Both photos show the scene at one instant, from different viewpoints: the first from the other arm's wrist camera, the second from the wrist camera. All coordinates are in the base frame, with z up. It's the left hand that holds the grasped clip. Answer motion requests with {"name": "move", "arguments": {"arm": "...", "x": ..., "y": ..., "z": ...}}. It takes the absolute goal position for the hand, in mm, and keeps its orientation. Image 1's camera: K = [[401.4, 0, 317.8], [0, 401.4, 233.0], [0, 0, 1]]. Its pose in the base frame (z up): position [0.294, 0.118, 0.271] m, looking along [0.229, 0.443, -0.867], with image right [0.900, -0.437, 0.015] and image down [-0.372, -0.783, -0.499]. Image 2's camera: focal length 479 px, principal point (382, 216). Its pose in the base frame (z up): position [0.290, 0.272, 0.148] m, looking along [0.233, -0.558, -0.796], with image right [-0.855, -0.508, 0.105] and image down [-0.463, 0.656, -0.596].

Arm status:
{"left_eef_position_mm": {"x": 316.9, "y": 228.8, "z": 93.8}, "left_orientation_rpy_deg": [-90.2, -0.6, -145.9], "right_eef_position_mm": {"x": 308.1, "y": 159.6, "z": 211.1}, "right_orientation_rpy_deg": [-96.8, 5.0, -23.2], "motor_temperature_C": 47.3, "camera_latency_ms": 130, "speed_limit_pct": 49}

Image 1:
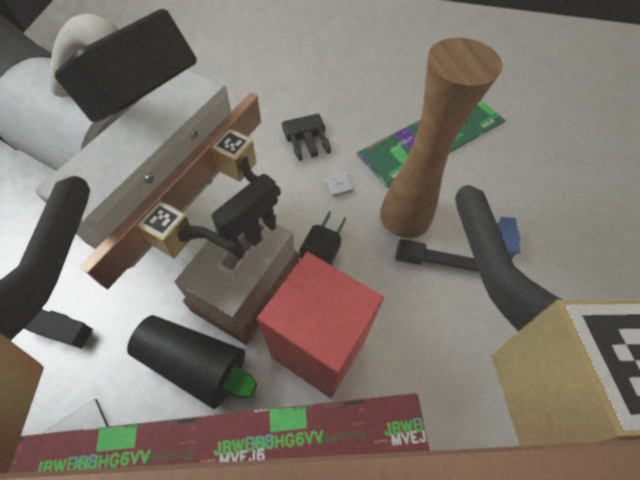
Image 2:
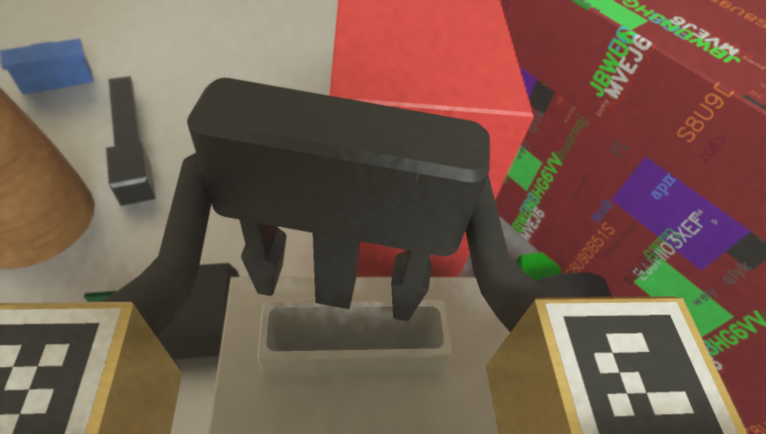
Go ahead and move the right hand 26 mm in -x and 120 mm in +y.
{"name": "move", "arguments": {"arm": "right", "x": 282.1, "y": 279.6, "z": 211.1}}
